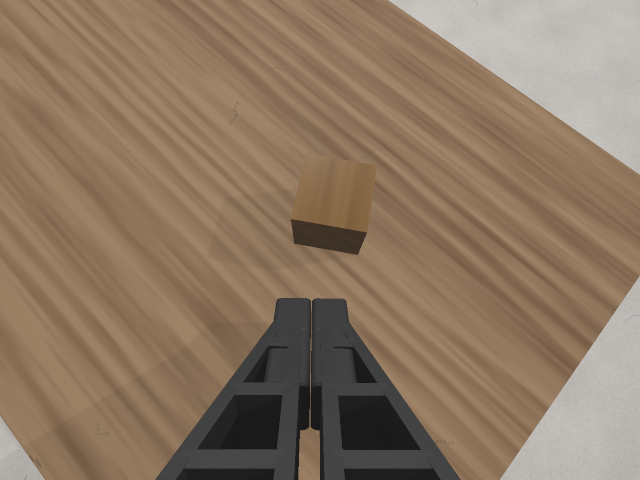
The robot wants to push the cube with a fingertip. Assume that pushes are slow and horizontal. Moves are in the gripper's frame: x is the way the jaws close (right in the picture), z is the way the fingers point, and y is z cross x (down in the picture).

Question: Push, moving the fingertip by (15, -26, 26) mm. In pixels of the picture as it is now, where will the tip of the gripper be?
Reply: (356, 208)

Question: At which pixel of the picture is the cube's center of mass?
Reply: (333, 206)

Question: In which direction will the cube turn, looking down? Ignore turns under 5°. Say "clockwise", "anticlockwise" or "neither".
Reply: anticlockwise

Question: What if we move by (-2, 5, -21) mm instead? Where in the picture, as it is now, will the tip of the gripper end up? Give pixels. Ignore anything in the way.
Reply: (301, 386)
